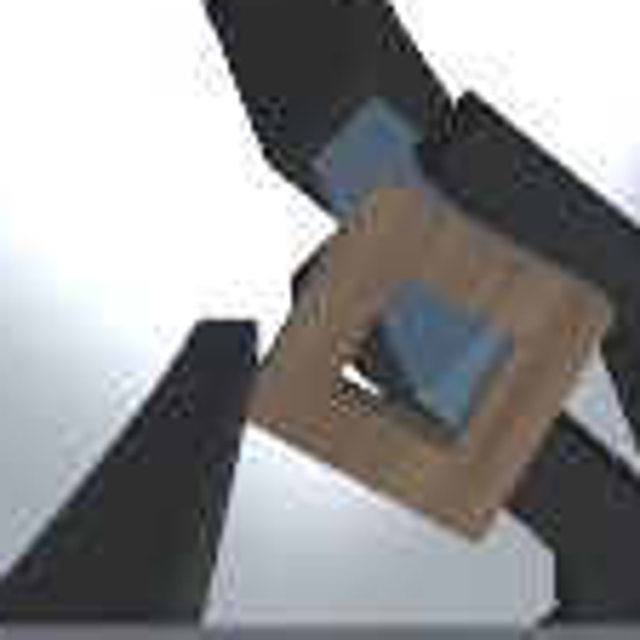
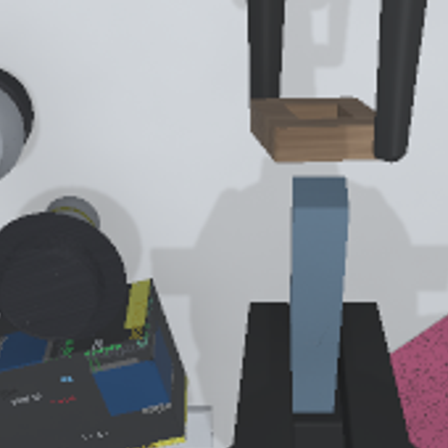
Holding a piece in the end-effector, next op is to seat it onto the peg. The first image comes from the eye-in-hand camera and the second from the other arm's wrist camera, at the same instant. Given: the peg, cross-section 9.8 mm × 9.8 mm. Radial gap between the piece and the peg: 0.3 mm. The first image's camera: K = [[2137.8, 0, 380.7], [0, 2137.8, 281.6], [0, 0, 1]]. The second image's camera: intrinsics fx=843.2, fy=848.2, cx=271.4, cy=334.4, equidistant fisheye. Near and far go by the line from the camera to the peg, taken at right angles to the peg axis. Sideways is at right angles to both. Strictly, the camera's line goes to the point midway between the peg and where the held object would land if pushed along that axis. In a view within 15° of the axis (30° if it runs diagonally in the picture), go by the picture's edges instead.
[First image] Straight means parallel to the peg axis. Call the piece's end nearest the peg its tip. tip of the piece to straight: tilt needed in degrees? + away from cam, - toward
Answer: -16°
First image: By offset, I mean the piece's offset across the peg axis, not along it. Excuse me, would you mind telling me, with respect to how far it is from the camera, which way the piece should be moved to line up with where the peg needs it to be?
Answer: Farther from the camera
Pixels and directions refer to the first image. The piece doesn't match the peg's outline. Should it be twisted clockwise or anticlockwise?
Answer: clockwise
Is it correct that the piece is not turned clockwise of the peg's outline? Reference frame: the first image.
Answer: Yes
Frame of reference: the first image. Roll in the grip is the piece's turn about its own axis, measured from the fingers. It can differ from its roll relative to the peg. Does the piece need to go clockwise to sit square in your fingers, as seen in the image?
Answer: No
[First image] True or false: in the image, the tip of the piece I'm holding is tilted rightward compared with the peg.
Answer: True
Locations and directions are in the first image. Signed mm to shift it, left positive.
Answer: -4 mm
